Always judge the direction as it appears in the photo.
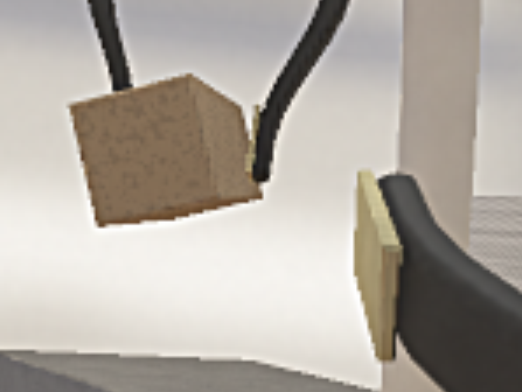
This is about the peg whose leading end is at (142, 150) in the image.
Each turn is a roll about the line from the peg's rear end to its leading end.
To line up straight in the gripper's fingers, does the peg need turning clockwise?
Yes
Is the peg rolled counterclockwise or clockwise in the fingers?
Counterclockwise
